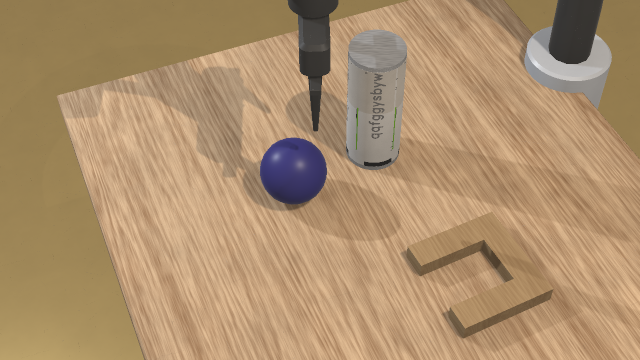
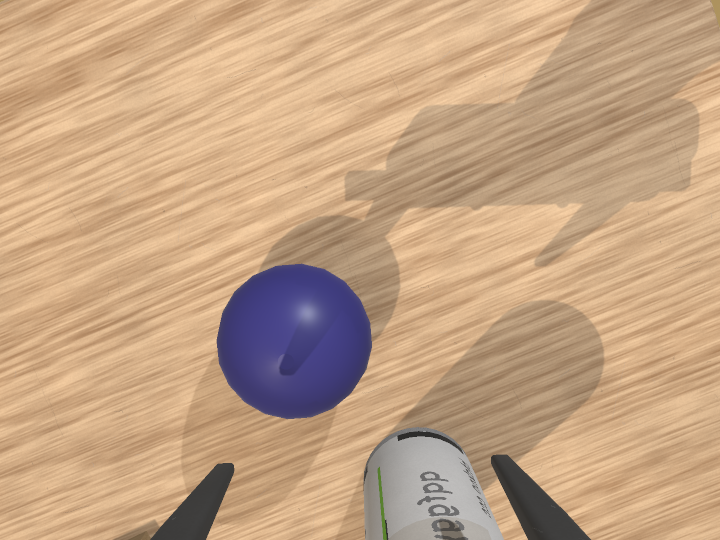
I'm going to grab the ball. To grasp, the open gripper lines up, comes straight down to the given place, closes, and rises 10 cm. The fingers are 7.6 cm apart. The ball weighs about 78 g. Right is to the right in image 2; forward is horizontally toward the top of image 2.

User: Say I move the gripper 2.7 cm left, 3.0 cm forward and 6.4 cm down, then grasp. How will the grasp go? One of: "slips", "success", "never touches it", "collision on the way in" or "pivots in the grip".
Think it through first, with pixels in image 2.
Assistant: Open fingertips: (198, 322) and (387, 316)
Their height above the table: 3.6 cm
Way in: clear.
The fingers overlap it by 2.5 cm from their tips.
Width at the pads: 5.8 cm
Once gripped, the pads press on it about 20° from head-on.
Weight: about 78 g
Center of mass: (295, 339), 1.0 cm horizontally from the middle of where it's gripped
The pads can hold that.
Answer: success

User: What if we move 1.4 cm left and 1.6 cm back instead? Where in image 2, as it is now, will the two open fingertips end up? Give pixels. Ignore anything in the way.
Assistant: (187, 518) and (441, 509)

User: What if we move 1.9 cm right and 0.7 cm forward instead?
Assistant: (297, 444) and (555, 436)

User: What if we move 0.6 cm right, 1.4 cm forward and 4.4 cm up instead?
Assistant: (216, 504) and (571, 493)
